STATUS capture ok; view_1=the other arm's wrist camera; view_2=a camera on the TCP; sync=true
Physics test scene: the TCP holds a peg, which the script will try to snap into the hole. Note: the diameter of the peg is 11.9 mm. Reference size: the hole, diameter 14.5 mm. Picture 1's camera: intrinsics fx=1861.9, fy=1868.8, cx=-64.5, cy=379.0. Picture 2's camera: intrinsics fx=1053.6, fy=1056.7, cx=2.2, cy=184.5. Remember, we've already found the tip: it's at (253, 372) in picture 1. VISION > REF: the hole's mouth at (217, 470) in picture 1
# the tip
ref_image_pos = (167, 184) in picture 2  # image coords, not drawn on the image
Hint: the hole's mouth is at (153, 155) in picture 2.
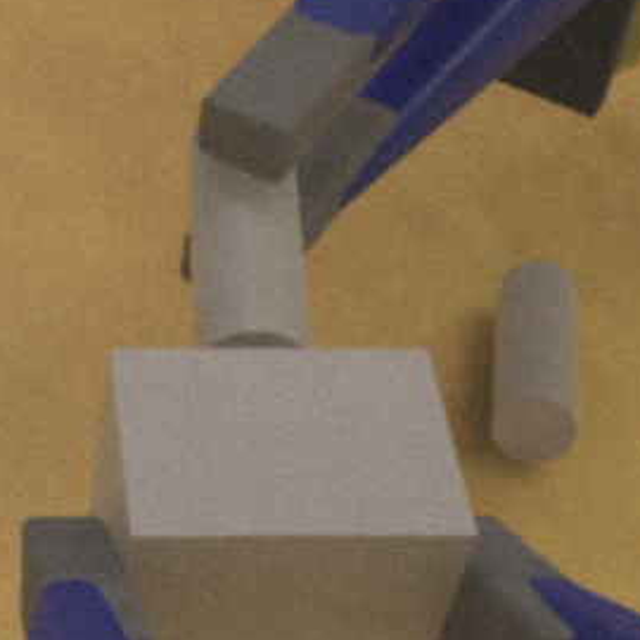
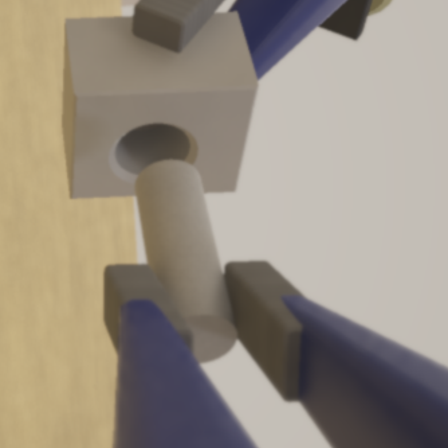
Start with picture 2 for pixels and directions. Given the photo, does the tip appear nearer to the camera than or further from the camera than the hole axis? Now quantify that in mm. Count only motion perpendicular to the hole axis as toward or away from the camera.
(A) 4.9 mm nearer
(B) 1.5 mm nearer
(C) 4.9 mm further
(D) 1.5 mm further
A
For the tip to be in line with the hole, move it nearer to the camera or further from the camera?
Further
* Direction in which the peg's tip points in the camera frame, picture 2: [-0.02, -0.67, 0.74]
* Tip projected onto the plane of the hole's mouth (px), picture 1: (270, 466)
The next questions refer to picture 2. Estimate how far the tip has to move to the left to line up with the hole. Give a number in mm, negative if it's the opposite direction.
1.6
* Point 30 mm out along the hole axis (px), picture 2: (176, 280)
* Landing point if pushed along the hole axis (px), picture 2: (158, 136)
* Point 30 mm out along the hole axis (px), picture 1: (183, 254)
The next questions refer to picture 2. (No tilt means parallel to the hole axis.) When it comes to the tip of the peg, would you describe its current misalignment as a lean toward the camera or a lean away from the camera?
Away
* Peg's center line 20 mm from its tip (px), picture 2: (183, 266)
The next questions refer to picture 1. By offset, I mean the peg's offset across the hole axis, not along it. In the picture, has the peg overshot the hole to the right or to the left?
It has overshot to the right.
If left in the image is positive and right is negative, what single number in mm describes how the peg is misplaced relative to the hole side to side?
-5.1 mm
